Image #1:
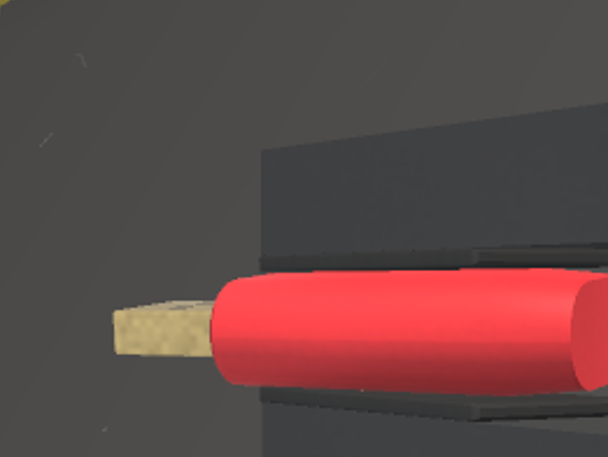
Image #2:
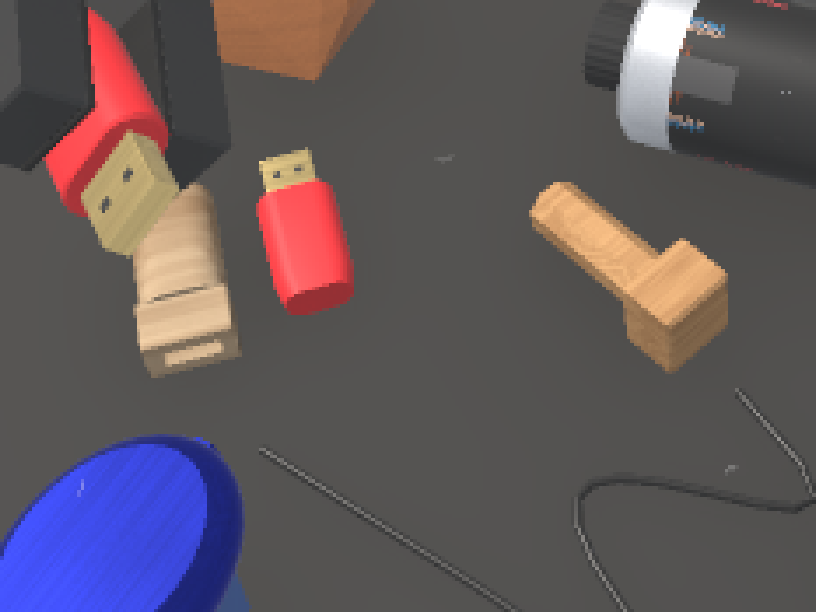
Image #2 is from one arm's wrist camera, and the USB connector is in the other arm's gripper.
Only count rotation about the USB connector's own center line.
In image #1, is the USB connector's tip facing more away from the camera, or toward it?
away
